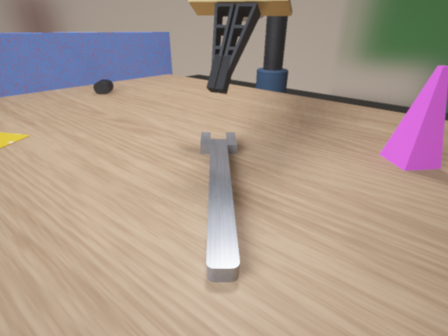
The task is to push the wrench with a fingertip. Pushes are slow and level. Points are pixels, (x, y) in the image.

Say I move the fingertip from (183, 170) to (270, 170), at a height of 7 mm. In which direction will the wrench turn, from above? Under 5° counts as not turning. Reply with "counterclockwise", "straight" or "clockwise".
clockwise
